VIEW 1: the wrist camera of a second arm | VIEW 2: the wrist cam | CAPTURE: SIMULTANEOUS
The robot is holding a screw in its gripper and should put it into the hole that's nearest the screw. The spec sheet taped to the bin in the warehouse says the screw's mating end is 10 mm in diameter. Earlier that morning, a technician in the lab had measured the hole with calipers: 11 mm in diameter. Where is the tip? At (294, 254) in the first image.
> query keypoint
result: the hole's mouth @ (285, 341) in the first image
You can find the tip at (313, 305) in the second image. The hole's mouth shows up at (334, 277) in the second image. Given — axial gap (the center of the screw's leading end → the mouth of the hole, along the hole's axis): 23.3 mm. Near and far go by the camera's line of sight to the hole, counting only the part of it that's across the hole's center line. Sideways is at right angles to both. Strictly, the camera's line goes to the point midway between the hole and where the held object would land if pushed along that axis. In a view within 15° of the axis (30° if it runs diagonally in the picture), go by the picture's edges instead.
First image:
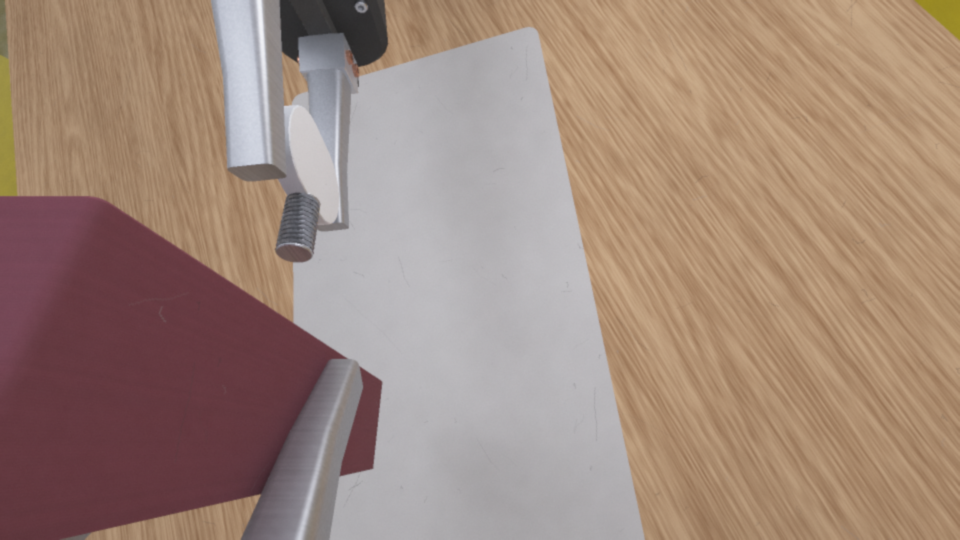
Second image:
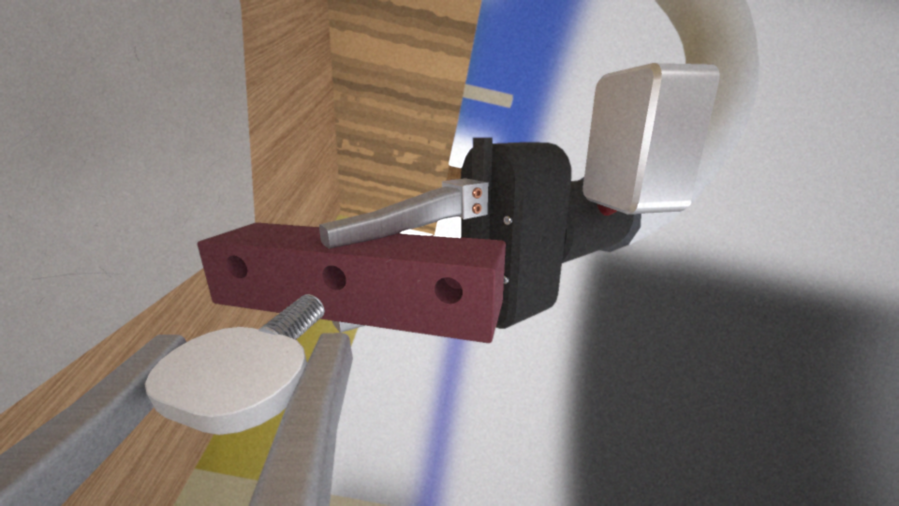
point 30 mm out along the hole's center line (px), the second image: (284, 313)
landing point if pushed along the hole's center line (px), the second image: (348, 278)
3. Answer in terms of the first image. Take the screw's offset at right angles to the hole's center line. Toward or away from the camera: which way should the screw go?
Away from the camera
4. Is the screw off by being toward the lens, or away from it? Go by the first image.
Toward the lens, 6 mm.
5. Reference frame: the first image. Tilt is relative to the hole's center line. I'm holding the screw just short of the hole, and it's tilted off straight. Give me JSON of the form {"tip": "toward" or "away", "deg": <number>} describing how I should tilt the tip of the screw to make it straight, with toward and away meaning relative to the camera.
{"tip": "away", "deg": 7}
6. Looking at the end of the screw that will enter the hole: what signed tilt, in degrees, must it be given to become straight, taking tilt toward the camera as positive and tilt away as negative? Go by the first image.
-7°
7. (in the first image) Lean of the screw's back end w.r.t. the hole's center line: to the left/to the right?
left
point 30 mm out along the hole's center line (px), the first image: (307, 244)
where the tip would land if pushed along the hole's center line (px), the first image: (274, 335)
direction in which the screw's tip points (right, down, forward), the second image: [0.33, -0.42, 0.85]
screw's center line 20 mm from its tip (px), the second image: (268, 342)
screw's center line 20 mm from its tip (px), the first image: (303, 199)
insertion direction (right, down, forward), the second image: [0.25, -0.33, 0.91]
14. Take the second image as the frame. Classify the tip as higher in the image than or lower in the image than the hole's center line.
lower
